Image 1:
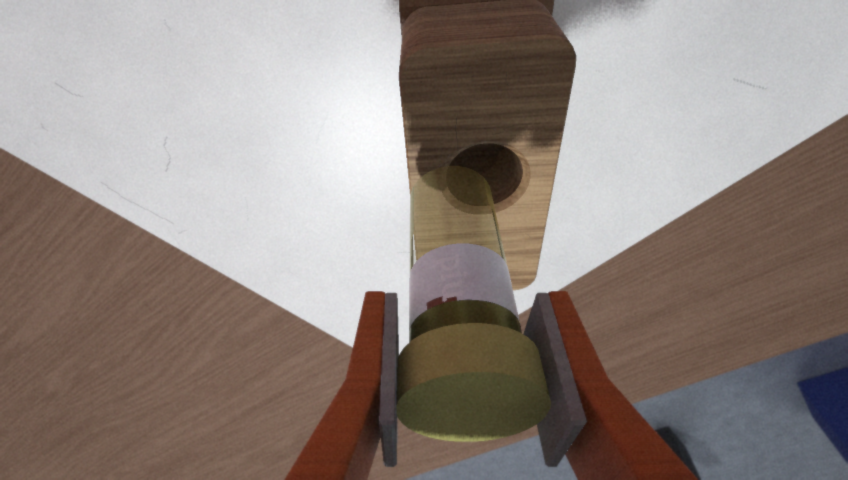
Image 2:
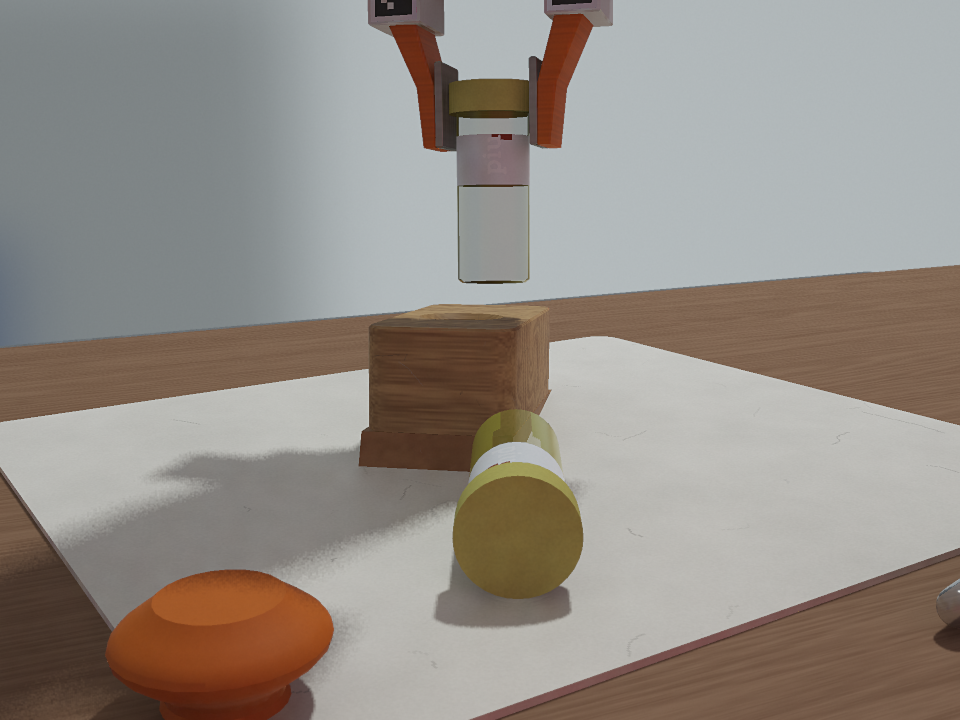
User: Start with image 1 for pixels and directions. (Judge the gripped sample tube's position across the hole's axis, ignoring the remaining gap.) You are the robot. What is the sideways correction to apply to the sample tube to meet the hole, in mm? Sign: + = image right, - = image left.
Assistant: +10.7 mm

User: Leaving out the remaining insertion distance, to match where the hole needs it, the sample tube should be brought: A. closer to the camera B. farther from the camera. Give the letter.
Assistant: B

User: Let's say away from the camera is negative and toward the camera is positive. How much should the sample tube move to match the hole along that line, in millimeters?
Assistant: -4.3 mm

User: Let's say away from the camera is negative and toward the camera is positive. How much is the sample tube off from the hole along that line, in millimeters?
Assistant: +4.3 mm
